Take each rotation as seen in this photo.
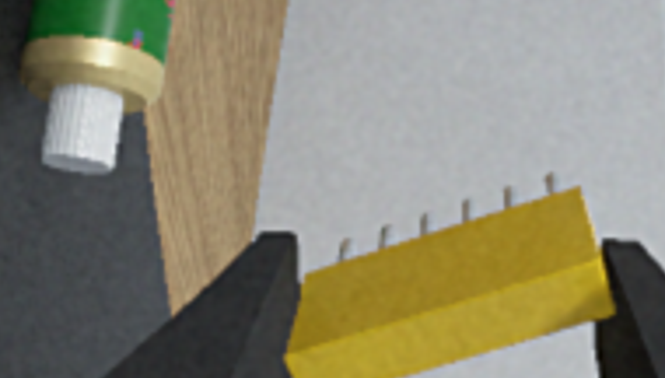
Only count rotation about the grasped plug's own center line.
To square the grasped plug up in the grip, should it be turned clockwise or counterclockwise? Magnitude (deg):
clockwise, 21 degrees
